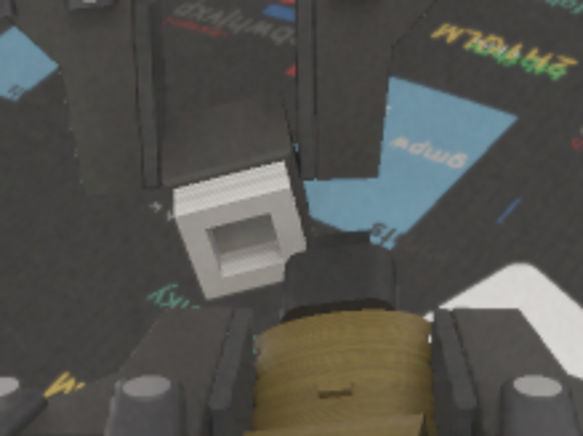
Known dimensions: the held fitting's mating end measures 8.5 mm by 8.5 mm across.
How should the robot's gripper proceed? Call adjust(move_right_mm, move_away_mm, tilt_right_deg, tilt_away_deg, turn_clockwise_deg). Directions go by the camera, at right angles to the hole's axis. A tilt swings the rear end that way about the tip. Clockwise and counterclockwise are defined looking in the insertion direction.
adjust(-13.1, -3.1, 9, -1, -1)
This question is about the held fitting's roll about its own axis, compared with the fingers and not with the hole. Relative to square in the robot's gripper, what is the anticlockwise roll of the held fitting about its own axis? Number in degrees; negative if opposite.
10
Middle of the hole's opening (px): [245, 245]
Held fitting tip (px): [343, 254]
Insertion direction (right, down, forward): [-0.21, -0.76, 0.62]
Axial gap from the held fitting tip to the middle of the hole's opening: 2.0 mm
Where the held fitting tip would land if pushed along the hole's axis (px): [340, 245]
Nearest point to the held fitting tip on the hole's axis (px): [246, 255]
